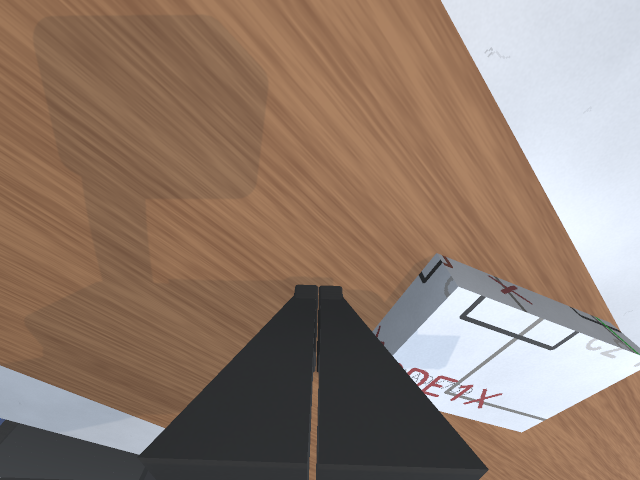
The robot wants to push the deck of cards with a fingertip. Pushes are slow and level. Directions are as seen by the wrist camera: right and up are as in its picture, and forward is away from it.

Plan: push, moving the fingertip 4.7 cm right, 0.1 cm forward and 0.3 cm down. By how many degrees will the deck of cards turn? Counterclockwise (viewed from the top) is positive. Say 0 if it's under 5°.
-14

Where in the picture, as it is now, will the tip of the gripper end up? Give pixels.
[444, 303]

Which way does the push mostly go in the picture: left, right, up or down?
right

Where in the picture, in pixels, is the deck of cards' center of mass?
[485, 356]

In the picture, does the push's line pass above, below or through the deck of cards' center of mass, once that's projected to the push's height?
Above it
